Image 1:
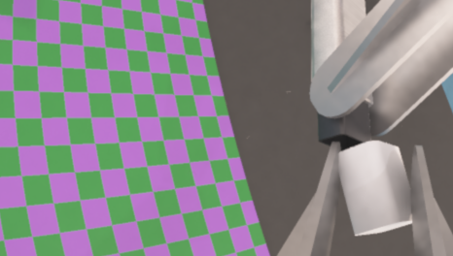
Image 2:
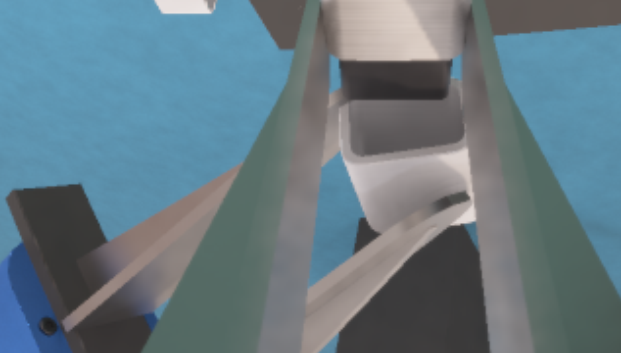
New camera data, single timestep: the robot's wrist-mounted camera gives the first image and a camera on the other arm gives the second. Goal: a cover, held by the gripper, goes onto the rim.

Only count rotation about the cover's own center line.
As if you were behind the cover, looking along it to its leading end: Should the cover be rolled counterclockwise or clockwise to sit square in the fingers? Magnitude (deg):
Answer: 26° clockwise
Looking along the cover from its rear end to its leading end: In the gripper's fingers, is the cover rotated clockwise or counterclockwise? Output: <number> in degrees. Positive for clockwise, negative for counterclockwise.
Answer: -26
